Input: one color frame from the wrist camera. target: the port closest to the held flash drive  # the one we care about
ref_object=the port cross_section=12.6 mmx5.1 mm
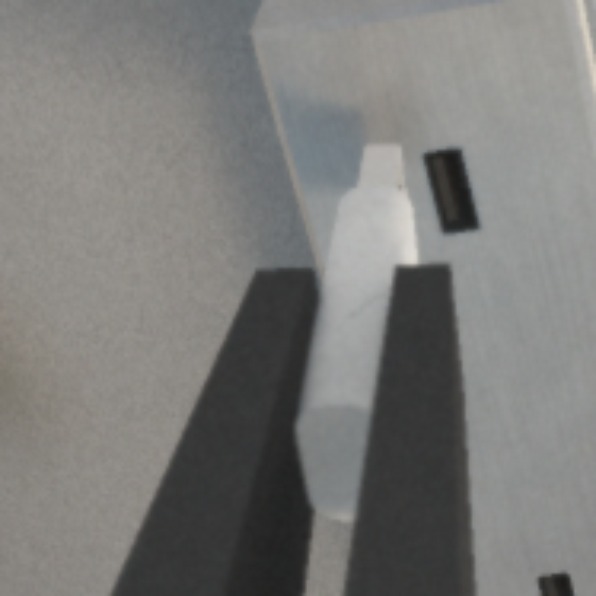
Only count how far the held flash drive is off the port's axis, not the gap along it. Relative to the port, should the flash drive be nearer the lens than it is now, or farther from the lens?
Farther
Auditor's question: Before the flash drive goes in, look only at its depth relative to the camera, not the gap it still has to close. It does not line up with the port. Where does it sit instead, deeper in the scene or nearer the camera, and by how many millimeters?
Nearer the camera, 4.1 mm
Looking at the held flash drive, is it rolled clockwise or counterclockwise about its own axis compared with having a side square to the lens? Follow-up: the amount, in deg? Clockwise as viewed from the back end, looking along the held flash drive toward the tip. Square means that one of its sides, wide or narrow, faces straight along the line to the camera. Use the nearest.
counterclockwise, 13°
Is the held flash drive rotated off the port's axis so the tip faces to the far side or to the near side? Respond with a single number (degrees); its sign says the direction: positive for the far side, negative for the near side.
-1
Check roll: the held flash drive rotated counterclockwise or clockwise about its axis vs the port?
clockwise
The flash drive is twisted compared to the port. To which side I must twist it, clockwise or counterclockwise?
Counterclockwise
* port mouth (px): (451, 191)
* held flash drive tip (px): (387, 186)
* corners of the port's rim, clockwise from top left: (421, 152), (460, 146), (480, 229), (442, 235)
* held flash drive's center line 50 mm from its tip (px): (350, 445)
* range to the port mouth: 19.0 cm
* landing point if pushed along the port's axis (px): (391, 156)
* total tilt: 1°
